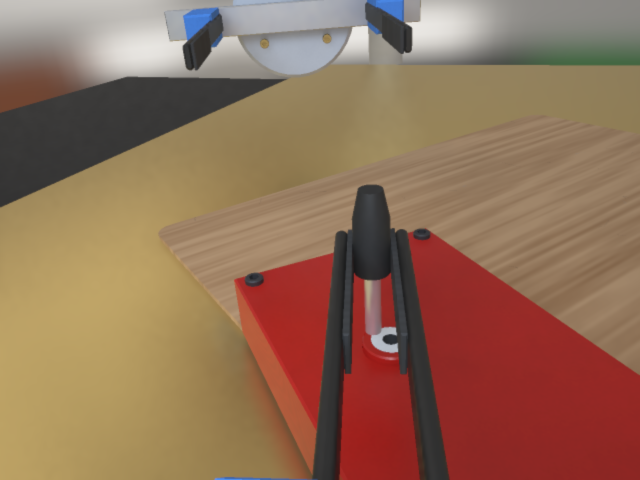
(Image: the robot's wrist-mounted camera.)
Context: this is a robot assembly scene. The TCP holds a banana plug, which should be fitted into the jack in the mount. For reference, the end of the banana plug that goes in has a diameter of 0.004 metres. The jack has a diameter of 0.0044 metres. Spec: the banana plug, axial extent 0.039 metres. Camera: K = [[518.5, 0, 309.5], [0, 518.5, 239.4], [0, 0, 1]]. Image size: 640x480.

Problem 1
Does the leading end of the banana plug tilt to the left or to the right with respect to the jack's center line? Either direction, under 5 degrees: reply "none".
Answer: none

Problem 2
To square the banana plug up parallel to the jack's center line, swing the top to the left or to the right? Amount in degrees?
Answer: 0.1 degrees right

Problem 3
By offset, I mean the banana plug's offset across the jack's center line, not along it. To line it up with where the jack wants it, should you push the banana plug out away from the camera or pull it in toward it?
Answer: Push out

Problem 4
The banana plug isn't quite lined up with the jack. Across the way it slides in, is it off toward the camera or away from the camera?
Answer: toward

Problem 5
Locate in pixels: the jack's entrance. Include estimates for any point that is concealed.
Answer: (390,339)

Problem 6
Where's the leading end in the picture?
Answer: (373,332)

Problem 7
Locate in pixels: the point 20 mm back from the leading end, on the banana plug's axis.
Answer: (372,263)

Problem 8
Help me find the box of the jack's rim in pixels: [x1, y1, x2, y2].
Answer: [382, 334, 399, 344]

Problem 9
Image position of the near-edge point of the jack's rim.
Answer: (391,344)

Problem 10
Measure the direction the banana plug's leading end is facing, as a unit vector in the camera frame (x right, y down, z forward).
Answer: [0.07, 0.88, 0.46]

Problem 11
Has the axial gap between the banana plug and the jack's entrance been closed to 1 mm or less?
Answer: No

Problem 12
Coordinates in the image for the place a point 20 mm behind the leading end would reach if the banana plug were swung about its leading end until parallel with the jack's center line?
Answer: (372,263)

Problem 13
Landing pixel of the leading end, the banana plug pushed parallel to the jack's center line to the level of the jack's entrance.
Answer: (373,343)
